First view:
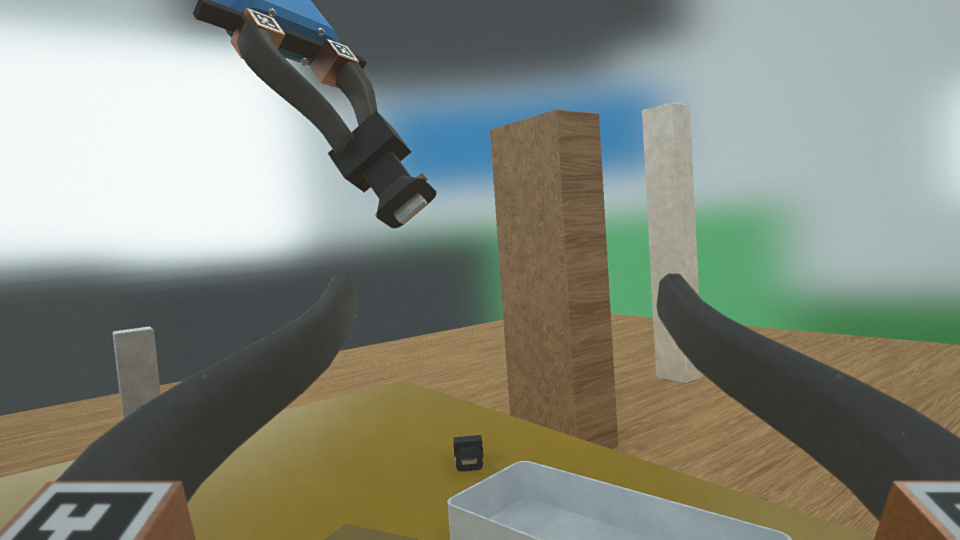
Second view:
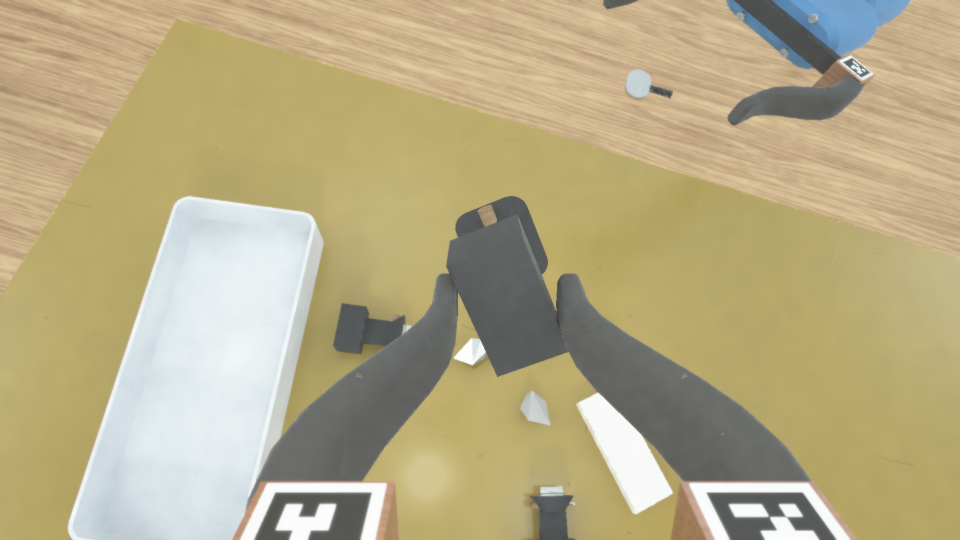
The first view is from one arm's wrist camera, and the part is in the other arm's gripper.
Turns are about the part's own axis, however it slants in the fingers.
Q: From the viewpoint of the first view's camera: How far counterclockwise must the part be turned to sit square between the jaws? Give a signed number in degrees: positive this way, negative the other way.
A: +22
